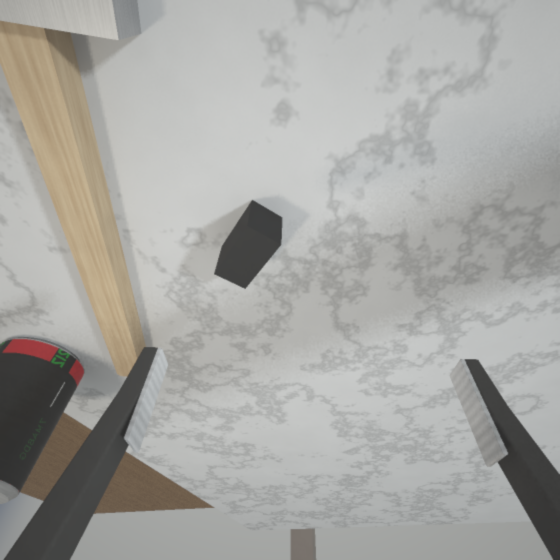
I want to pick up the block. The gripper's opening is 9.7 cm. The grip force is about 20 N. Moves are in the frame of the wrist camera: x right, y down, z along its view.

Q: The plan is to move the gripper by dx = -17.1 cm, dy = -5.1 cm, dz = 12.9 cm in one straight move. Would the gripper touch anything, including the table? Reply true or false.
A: true
